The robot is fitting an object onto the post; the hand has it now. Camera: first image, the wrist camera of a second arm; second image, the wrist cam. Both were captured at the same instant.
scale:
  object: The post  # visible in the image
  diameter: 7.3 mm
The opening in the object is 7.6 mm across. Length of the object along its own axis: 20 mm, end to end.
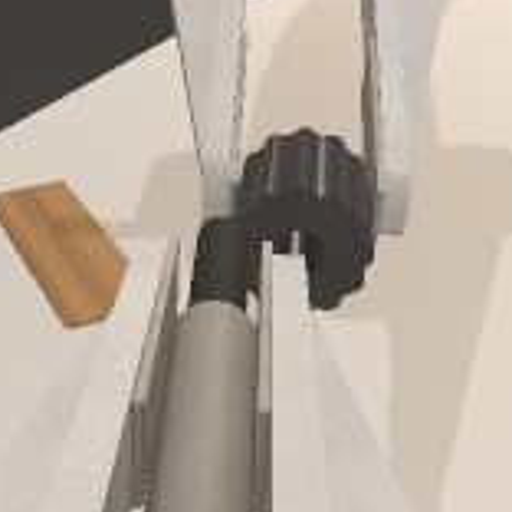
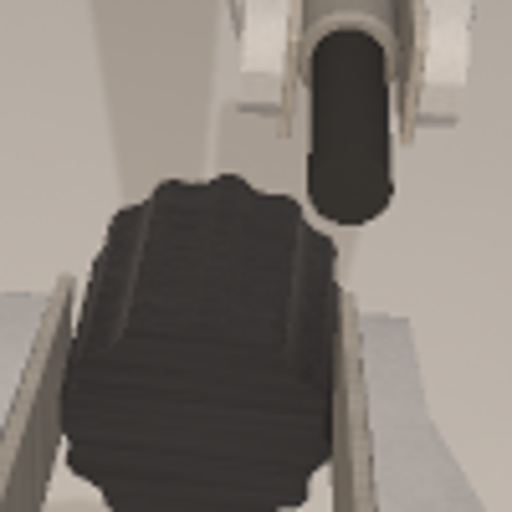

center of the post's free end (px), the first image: (223, 239)
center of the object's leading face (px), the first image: (299, 253)
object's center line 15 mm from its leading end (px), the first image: (302, 205)
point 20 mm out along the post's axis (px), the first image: (230, 174)
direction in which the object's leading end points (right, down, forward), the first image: [-0.11, 0.52, -0.85]
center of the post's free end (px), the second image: (350, 190)
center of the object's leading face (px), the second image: (217, 279)
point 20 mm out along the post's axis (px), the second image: (352, 331)
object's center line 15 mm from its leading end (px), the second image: (199, 390)
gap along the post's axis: 6.9 mm
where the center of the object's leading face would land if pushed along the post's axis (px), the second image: (221, 234)
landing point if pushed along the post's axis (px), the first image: (299, 278)
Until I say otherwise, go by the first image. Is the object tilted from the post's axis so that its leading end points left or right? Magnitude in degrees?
2° left
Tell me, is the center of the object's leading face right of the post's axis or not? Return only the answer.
yes
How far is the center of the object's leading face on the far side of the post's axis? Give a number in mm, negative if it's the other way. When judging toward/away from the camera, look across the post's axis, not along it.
+5.8
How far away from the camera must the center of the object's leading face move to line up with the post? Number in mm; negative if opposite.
-5.8
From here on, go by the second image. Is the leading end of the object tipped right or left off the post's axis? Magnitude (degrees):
2° right
